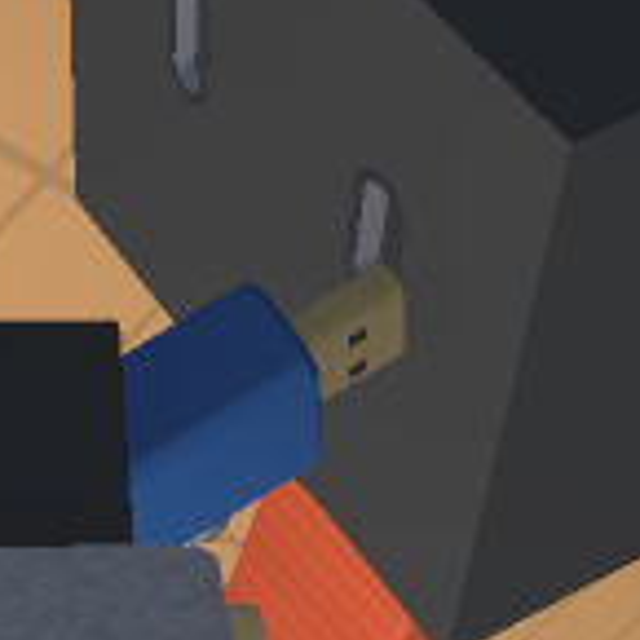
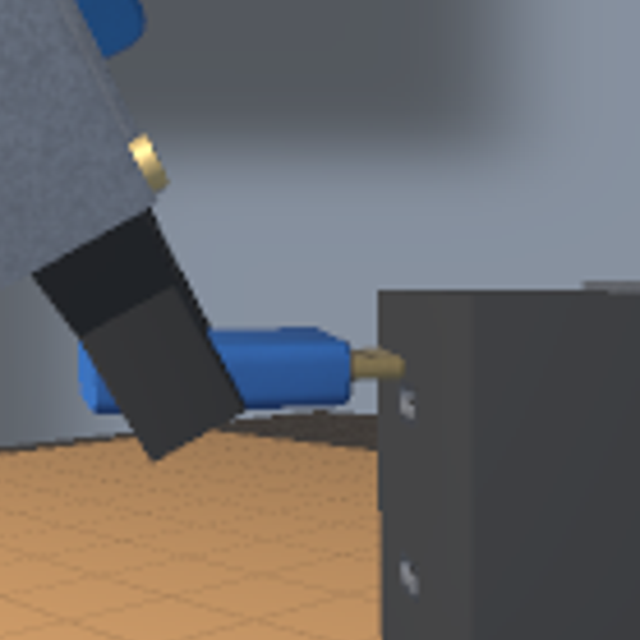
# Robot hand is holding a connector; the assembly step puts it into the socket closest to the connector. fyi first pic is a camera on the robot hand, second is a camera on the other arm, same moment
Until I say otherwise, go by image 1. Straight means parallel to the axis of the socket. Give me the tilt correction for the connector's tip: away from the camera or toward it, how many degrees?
Away from the camera, 9°
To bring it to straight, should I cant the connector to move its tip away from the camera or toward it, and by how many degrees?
Tip away from the camera, 9°
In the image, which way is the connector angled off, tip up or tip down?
Tip up
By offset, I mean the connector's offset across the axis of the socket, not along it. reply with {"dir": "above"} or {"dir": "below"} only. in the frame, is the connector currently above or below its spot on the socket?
{"dir": "below"}
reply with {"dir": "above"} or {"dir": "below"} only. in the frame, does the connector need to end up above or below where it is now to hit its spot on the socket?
{"dir": "above"}
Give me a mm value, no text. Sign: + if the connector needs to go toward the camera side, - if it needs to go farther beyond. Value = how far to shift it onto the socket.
-2.5
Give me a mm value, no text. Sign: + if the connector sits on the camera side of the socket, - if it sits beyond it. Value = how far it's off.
2.5
